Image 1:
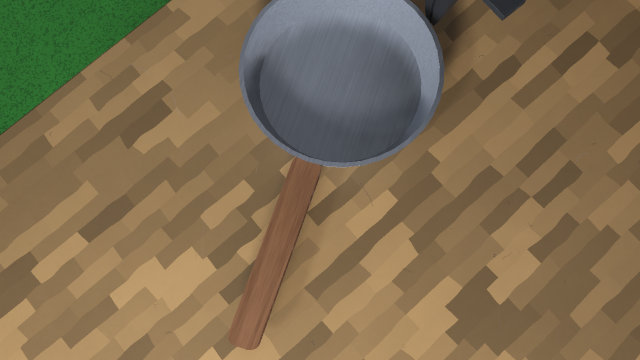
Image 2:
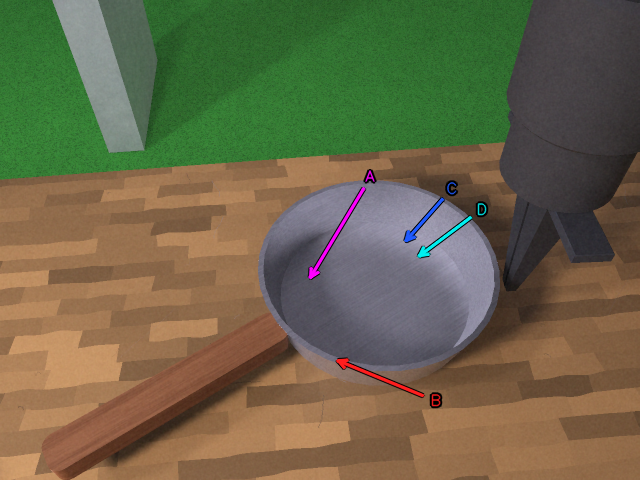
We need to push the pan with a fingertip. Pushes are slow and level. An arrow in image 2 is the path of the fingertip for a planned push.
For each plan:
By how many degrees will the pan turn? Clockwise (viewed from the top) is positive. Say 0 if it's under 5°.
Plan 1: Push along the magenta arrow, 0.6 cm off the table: -27
